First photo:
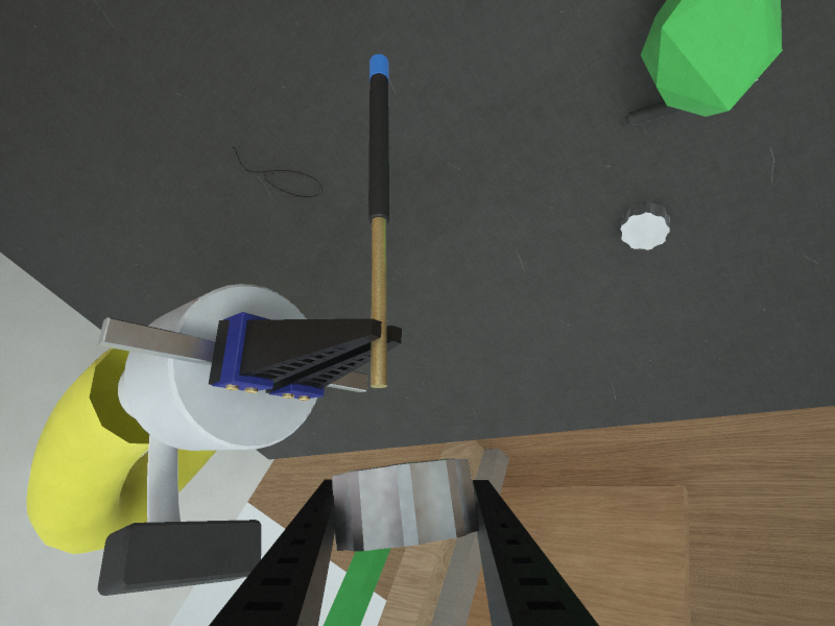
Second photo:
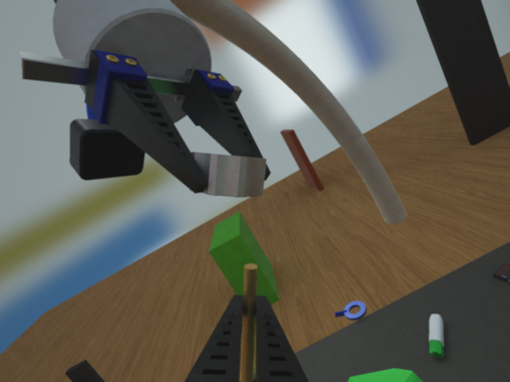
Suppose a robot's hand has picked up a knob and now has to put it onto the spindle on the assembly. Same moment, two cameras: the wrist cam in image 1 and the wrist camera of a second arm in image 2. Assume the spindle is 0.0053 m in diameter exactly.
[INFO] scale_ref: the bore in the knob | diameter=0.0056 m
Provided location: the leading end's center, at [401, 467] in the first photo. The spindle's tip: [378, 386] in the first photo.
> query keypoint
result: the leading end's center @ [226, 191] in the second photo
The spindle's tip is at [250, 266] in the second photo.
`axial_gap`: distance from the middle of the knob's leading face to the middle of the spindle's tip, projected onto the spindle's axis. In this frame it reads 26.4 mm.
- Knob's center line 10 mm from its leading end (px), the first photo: [405, 510]
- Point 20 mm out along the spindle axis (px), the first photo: [378, 451]
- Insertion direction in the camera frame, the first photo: [-0.03, -0.93, 0.37]
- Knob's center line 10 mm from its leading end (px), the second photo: [228, 169]
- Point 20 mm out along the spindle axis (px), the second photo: [252, 218]
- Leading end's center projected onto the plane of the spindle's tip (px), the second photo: [225, 245]
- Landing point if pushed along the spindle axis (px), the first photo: [399, 366]
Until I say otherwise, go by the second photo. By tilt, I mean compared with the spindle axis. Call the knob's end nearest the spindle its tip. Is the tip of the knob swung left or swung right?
It's swung left.
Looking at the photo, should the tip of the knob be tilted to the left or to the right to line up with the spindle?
To the right.
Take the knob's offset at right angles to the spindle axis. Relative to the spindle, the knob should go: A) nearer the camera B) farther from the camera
A
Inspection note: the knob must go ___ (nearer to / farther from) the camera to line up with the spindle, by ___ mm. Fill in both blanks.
Nearer to, 21.6 mm
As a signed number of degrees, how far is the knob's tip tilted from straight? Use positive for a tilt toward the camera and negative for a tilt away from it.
+4°
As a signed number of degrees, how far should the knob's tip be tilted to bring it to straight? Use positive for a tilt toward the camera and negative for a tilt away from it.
-4°
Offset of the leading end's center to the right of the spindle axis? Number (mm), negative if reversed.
-11.1
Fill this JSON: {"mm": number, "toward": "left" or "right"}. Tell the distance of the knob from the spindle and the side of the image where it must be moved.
{"mm": 11.1, "toward": "right"}
